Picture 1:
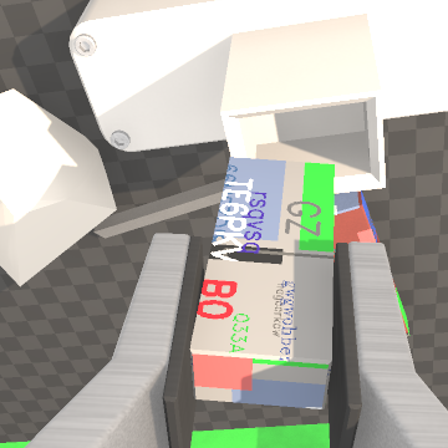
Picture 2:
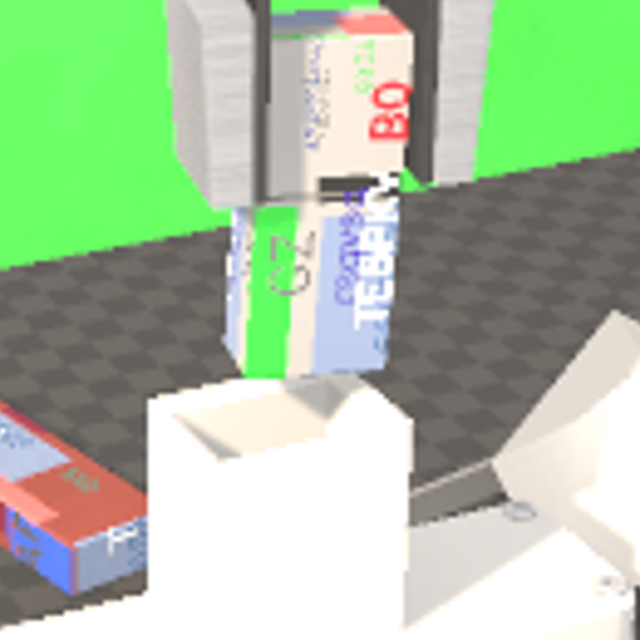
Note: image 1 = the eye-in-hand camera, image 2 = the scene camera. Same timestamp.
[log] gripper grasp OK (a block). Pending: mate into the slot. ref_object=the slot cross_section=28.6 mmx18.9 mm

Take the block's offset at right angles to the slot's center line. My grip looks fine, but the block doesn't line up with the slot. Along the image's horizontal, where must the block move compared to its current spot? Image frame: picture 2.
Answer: To the left of it.

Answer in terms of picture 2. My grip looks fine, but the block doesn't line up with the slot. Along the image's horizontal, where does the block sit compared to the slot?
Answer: To the right of it.

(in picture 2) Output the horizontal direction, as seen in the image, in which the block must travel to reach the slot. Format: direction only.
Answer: left

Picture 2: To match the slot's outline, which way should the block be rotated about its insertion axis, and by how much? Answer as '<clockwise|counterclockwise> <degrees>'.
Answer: counterclockwise 11

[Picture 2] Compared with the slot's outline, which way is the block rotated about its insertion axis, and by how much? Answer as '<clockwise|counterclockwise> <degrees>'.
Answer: clockwise 11

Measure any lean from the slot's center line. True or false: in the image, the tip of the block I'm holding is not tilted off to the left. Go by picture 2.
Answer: False

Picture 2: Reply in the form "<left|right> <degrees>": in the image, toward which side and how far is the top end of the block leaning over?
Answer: right 2

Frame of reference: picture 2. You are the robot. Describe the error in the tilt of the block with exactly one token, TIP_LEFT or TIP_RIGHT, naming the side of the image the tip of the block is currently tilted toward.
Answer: TIP_LEFT

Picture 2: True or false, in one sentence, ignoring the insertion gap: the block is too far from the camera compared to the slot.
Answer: True, it is too far from the camera.
